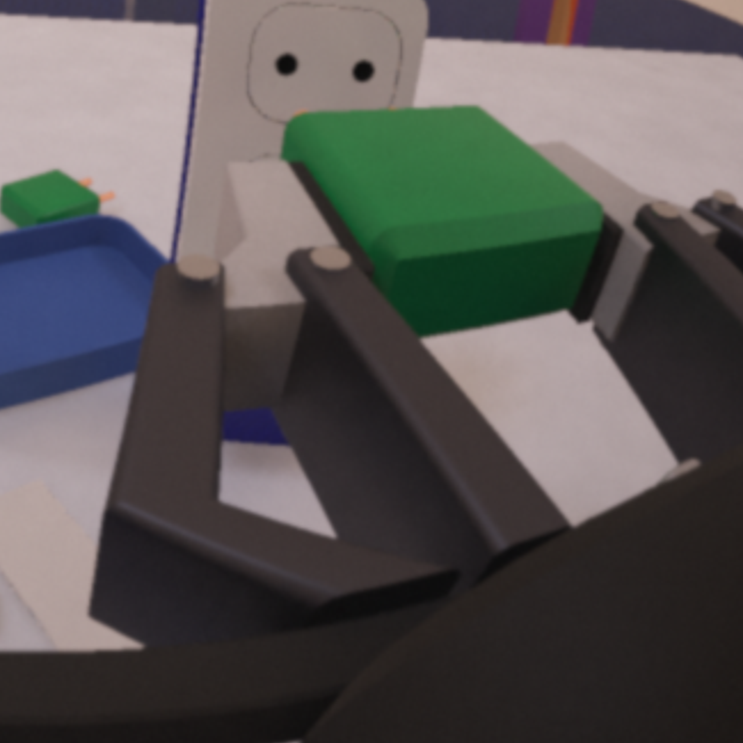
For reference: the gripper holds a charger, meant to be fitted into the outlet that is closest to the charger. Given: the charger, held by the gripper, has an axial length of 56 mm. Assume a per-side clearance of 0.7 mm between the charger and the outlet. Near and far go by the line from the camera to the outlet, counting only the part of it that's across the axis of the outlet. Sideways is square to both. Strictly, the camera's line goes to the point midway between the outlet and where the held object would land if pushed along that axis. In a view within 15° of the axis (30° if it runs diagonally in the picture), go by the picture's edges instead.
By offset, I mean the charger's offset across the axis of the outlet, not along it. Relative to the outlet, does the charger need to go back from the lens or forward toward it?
Back from the lens, 2.6 mm.

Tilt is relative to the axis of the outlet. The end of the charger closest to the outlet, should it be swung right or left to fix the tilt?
It should be swung right.

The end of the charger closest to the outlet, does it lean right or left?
It leans left.

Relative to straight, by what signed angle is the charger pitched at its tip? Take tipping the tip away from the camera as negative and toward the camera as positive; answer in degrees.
+8°
